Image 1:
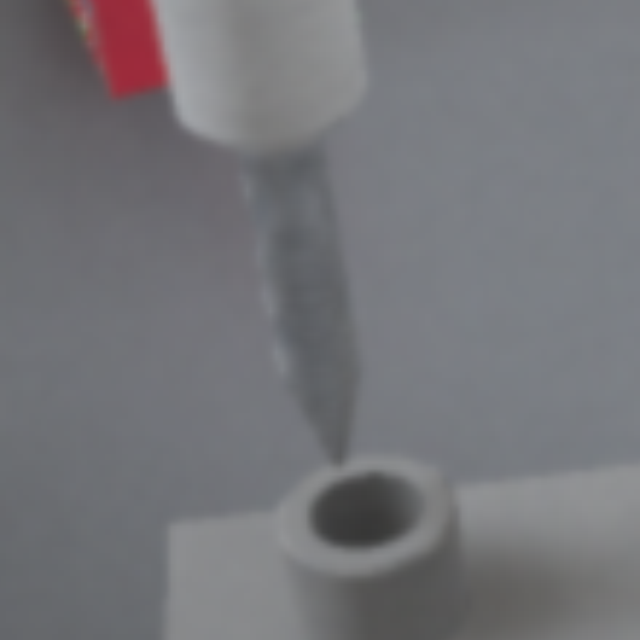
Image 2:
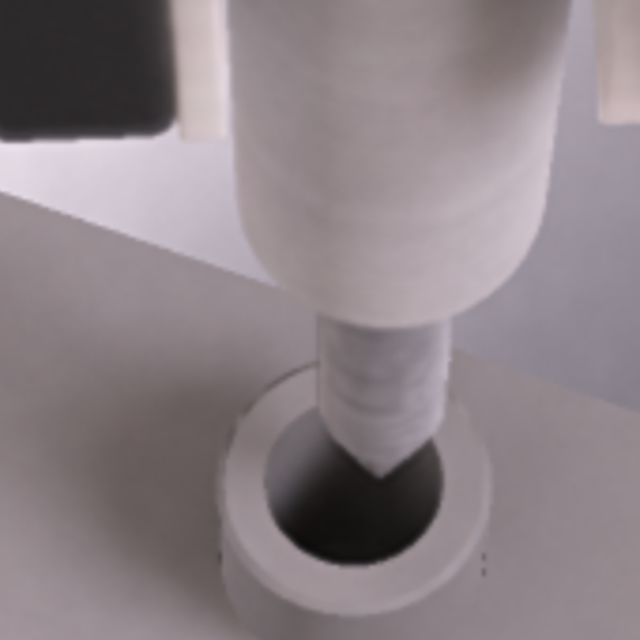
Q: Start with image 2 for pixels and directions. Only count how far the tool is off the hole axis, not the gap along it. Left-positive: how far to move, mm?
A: 1.2 mm
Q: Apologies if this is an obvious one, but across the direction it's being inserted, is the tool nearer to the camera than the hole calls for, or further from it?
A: nearer
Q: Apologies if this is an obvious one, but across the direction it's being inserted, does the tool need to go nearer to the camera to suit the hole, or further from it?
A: further
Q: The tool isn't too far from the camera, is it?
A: No, it isn't.
